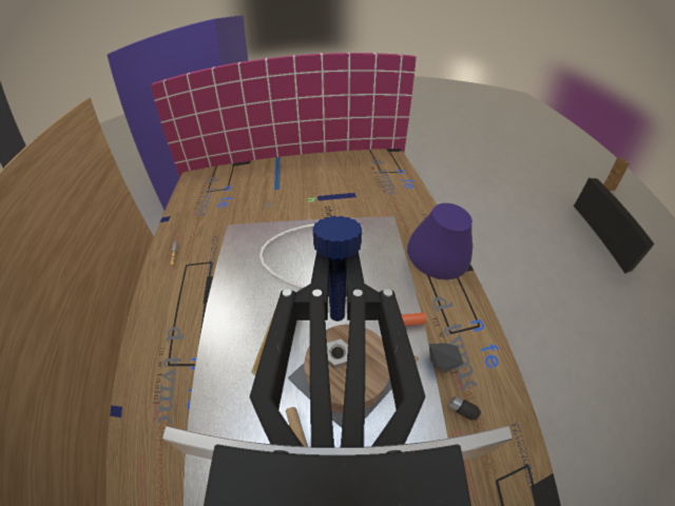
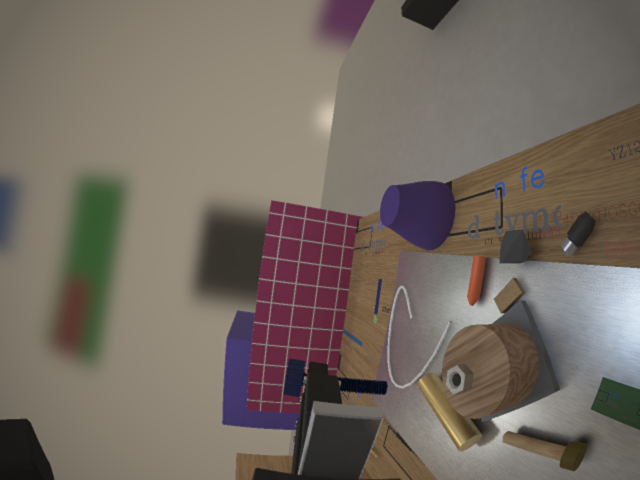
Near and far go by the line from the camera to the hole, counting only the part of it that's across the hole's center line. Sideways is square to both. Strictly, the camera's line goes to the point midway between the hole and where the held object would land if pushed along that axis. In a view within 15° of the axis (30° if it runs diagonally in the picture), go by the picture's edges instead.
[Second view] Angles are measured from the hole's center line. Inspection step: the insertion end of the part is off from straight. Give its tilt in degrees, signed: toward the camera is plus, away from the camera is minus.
10.0°

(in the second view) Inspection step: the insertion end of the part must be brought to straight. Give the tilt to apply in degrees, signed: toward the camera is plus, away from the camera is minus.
-10.0°

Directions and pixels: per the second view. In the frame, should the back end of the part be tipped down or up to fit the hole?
down

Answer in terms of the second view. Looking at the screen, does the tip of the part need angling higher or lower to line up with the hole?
Higher
